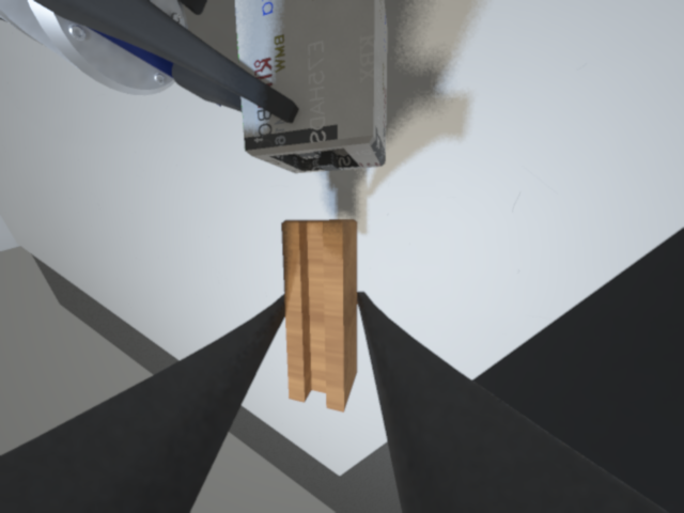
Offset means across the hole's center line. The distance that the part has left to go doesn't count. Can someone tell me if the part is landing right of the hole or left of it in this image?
It's landing right of it.
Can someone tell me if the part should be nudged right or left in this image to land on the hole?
It should be nudged left.
